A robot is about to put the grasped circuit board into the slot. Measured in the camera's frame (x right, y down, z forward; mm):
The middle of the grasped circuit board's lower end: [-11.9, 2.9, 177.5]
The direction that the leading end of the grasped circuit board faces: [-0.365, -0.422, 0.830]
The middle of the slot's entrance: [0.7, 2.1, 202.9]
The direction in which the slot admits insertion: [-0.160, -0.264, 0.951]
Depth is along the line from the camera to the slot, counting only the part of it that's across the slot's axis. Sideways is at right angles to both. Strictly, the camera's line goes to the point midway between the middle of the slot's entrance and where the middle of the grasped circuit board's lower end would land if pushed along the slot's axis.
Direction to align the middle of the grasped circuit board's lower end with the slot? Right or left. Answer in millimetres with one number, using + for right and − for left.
12.5
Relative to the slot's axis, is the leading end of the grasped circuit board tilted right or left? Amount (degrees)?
left, 7 degrees
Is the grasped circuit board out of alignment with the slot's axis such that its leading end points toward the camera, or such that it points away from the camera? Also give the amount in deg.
toward, 15 degrees
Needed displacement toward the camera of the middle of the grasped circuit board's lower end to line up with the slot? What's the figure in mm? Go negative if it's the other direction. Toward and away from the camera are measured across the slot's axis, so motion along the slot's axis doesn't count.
-12.1
